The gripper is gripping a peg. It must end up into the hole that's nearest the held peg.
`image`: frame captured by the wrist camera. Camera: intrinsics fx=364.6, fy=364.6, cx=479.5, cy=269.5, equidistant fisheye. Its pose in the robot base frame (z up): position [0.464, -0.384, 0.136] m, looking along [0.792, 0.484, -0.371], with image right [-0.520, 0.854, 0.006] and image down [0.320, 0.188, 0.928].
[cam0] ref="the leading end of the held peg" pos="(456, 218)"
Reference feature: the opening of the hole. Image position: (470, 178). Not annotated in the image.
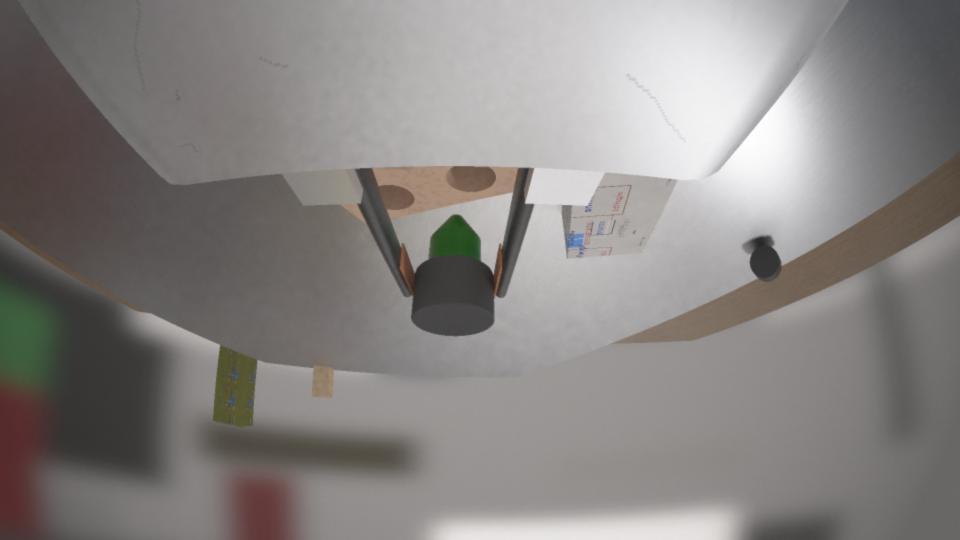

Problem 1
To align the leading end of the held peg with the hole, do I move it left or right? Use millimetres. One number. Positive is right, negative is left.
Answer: +7

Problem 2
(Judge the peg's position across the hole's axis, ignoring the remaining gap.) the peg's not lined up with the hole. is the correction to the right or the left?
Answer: to the right

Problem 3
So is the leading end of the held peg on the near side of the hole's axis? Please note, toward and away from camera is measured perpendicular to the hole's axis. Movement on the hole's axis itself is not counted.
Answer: No

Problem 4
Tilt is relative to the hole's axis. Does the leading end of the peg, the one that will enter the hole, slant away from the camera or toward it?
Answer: away

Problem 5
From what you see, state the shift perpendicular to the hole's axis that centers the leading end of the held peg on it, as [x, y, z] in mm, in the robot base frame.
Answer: [-5.9, 4.8, 0.0]

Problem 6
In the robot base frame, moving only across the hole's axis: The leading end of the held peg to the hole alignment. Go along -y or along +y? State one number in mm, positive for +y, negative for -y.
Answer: +5

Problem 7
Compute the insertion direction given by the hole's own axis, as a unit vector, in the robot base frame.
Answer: [0.00, 0.00, -1.00]
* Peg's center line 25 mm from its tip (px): (454, 260)
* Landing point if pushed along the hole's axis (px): (457, 181)
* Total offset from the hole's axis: 8 mm
